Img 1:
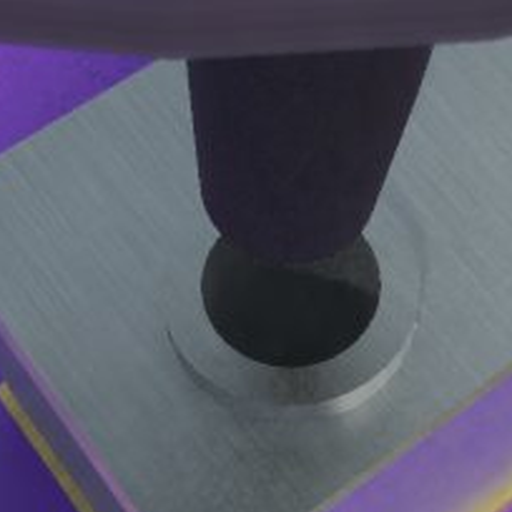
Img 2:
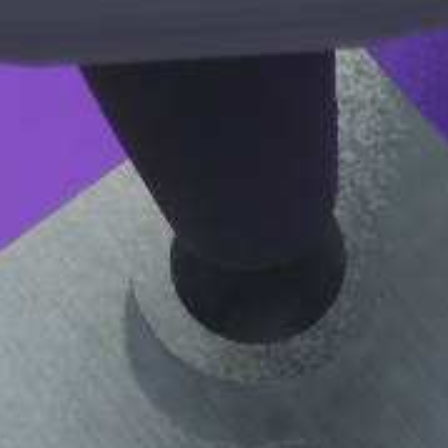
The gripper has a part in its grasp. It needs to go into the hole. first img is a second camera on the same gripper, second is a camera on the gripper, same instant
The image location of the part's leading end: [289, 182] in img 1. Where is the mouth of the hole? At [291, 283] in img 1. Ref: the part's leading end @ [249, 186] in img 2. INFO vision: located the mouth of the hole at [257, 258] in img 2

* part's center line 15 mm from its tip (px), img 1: [299, 102]
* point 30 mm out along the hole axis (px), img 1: [286, 140]
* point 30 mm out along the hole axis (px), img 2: [247, 156]
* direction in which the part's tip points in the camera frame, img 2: [0.09, 0.34, 0.93]
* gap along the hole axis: 22.4 mm
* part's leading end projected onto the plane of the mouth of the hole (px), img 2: [256, 258]
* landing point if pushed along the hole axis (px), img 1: [292, 283]

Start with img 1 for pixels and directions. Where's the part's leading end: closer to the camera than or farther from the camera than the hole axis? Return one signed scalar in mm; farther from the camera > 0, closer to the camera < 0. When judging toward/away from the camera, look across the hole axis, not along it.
0.0

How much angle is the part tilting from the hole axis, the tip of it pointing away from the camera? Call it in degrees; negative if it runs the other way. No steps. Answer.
3

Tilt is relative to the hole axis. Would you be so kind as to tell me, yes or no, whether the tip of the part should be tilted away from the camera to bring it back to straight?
No
